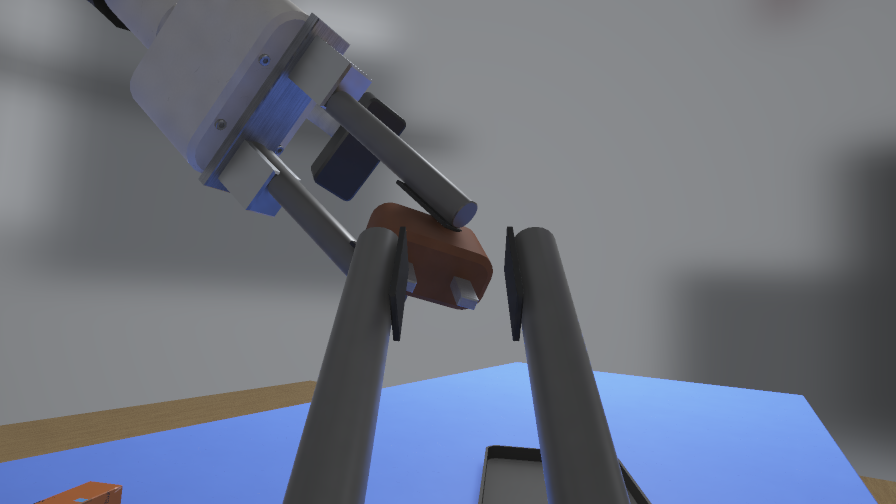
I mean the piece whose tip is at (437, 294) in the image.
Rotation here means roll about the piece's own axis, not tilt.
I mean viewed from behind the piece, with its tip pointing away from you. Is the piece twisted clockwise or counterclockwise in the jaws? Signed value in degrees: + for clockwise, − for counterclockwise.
17

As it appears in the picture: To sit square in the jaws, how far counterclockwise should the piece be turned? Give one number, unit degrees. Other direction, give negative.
-17

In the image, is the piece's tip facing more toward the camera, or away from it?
toward

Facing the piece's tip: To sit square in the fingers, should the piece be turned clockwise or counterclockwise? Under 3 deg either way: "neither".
clockwise
